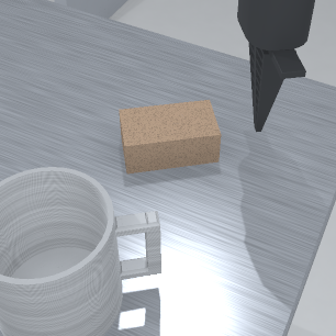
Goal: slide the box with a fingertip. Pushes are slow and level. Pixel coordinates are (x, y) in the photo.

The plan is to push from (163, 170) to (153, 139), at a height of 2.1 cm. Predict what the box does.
It slides, and turns clockwise by about 20° (seen from above).
